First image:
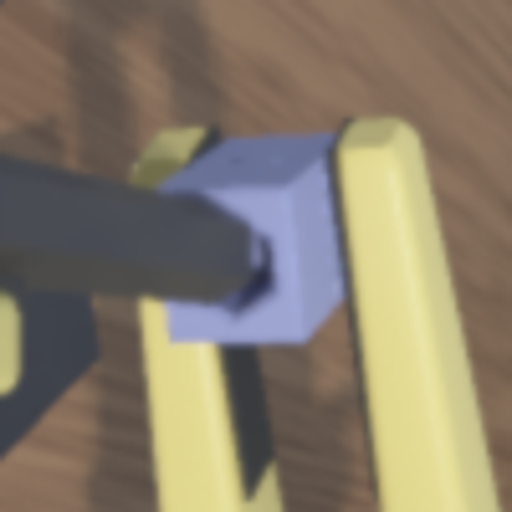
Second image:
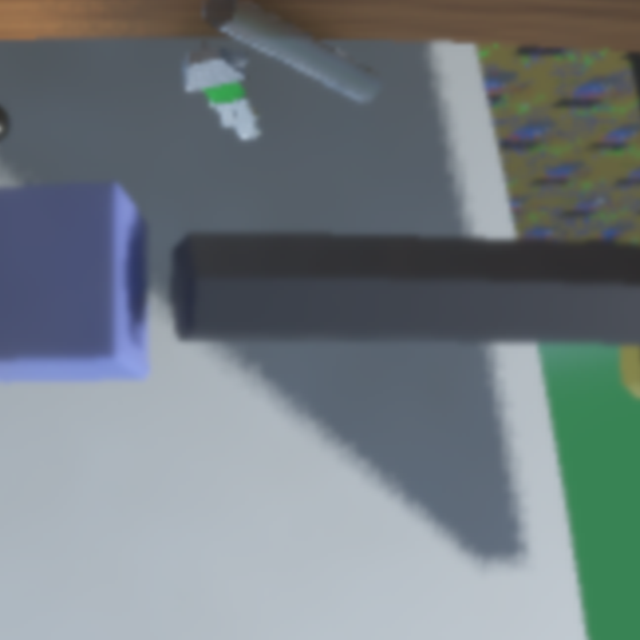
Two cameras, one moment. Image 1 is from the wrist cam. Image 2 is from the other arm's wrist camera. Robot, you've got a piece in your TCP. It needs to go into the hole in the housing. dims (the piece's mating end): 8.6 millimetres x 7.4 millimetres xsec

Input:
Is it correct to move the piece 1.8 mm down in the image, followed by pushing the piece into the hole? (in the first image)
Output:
No. Tilt the piece's rear end 3.7° right and 17.4° down in the image, pivoting on its tip. Then make that move, and slide it straight in.
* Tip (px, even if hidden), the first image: (213, 255)
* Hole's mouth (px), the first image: (226, 267)
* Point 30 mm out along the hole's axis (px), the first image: (104, 375)
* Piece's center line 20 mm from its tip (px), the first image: (121, 239)
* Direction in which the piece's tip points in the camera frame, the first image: [0.36, -0.01, 0.93]
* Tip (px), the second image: (178, 287)
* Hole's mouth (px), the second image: (135, 285)
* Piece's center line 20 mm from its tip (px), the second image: (438, 290)
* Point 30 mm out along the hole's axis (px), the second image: (555, 280)
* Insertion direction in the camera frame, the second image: [-0.98, 0.00, 0.17]
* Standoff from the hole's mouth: 2.9 mm
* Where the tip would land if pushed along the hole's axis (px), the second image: (139, 288)
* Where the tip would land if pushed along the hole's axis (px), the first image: (223, 247)
